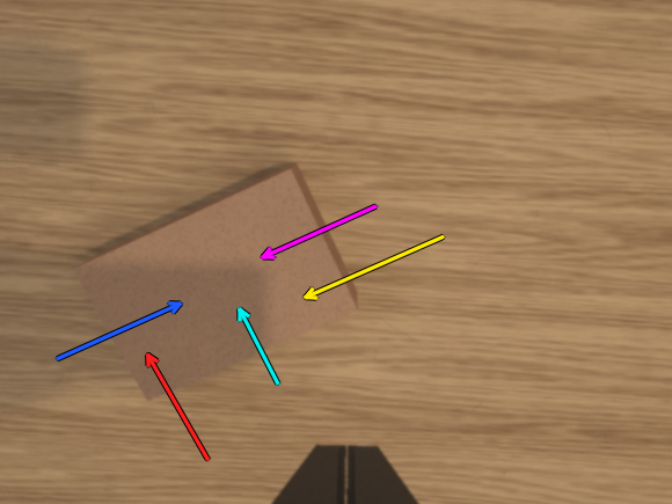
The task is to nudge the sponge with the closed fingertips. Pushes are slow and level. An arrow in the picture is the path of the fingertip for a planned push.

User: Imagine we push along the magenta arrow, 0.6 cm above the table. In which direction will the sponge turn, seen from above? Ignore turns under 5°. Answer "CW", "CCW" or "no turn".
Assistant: no turn
